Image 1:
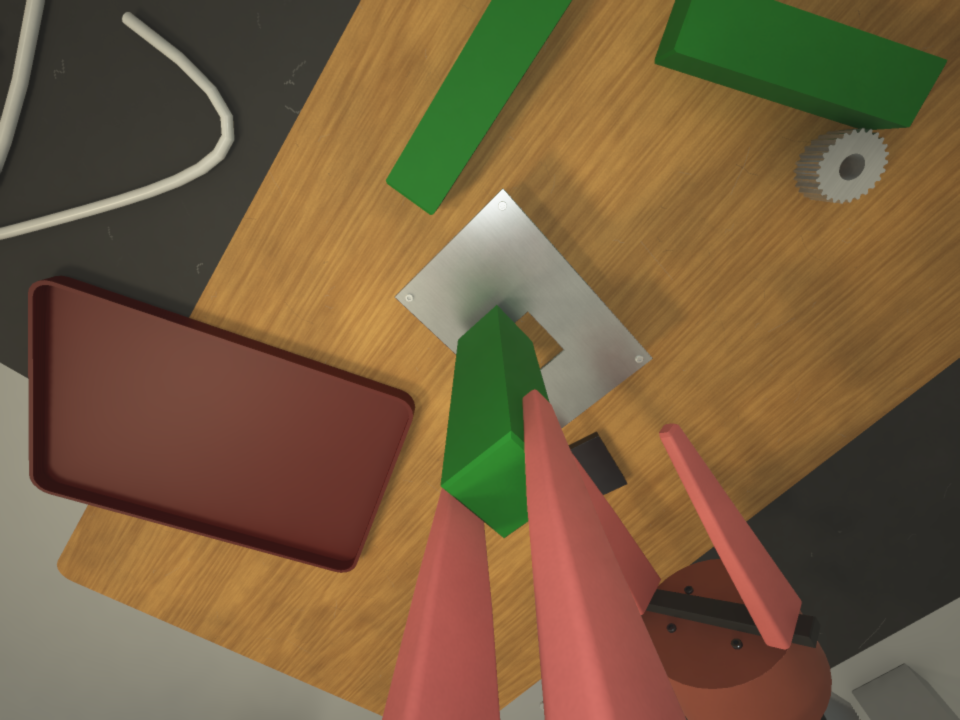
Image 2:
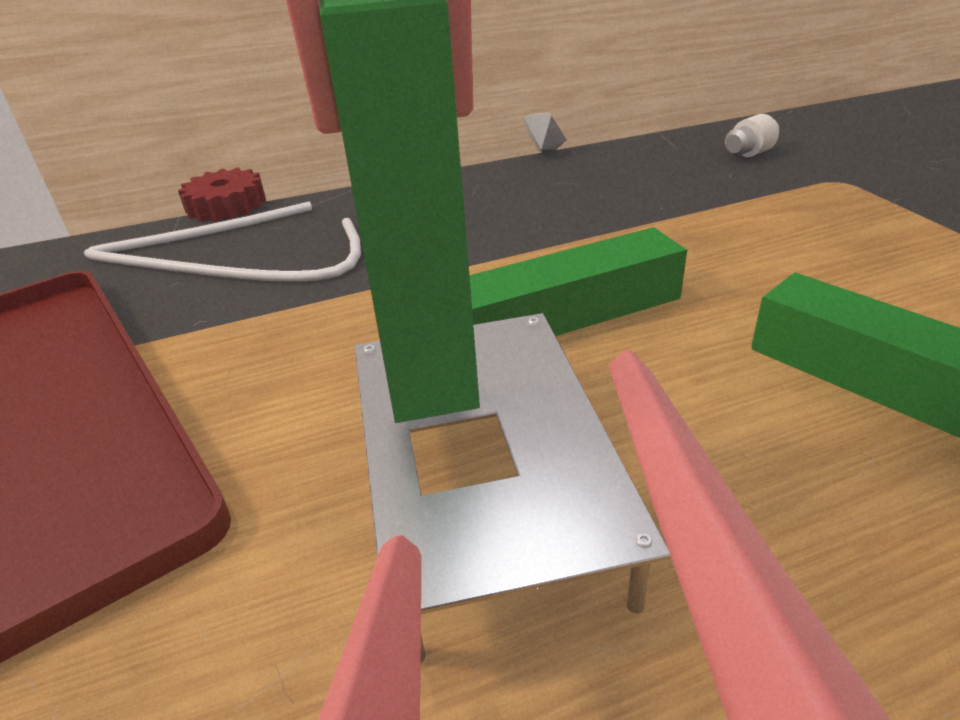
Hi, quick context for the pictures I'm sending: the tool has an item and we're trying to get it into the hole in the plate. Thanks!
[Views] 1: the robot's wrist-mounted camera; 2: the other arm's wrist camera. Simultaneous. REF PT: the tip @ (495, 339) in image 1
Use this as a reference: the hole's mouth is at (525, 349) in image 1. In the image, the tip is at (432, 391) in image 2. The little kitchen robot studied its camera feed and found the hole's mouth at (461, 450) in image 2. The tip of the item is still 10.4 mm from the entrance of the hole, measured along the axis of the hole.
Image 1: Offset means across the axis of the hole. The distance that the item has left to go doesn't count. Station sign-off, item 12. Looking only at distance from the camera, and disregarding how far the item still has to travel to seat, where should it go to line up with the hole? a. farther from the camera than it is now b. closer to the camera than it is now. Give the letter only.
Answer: a

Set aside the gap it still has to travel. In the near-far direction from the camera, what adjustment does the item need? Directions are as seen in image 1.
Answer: Move it farther from the camera.
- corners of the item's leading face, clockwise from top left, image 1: (461, 338), (496, 307), (528, 340), (493, 370)
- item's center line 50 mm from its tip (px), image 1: (498, 384)
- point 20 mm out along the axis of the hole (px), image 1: (529, 364)
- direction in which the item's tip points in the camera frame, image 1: [0.00, -0.40, 0.91]
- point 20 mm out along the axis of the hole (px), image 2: (456, 402)
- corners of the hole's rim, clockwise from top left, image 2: (409, 428), (496, 412), (518, 475), (421, 494)
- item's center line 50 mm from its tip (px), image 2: (413, 253)
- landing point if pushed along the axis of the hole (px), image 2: (435, 415)
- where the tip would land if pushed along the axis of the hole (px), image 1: (494, 332)

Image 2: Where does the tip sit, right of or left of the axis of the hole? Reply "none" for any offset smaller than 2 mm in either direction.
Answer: left

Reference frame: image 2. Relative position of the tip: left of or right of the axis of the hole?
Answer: left
